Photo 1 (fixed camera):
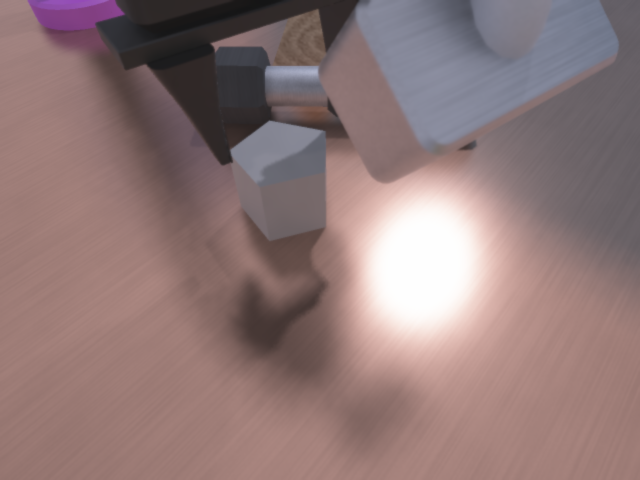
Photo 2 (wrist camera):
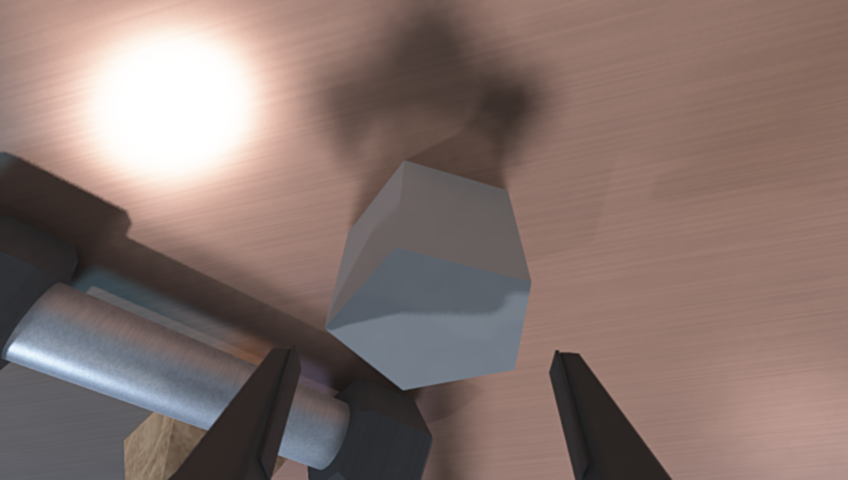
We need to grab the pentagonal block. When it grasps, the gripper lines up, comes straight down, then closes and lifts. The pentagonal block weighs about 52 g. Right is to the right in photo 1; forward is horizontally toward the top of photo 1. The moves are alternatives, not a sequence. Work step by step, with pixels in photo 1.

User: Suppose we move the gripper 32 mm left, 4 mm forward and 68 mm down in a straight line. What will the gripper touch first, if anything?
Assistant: Path of the gripper's tip: [283, 134] to [240, 227]
Height above the table: 46 mm to -22 mm
After 13 mm, a finger hits the pentagonal block at [325, 131].
Answer: The pentagonal block

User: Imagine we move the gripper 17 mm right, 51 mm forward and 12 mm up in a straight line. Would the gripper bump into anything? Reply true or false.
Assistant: Path of the gripper's tip: [283, 134] to [320, 54]
Height above the table: 46 mm to 57 mm
Nothing is in the way.
Answer: false

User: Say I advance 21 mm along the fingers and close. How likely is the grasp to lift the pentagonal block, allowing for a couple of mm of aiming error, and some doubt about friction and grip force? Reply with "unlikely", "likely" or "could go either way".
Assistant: Open fingertips: [237, 192] and [332, 148]
Their height above the table: 25 mm
Way in: clear.
The fingers overlap it by 12 mm from their tips.
Width at the pads: 45 mm
Once gripped, the pads press on it head-on.
Weight: about 52 g
Center of mass: [285, 180], 2 mm horizontally from the middle of where it's gripped
The pads can hold that.
Answer: likely

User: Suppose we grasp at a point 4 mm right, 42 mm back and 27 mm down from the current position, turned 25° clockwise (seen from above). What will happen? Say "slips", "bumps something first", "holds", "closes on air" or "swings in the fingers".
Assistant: Open fingertips: [231, 252] and [354, 235]
Their height above the table: 18 mm
Way in: clear.
Between the pads: nothing. They close 15 mm to the side of it.
Answer: closes on air

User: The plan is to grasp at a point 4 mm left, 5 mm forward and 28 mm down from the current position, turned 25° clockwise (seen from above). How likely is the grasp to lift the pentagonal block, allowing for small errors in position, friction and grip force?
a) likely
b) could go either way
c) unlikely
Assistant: Open fingertips: [228, 181] and [334, 167]
Their height above the table: 17 mm
Way in: clear.
The fingers overlap it by 20 mm from their tips.
Width at the pads: 47 mm
Once gripped, the pads press on it about 5° from head-on.
Weight: about 52 g
Center of mass: [285, 180], 6 mm horizontally from the middle of where it's gripped
The pads can hold that.
Answer: a
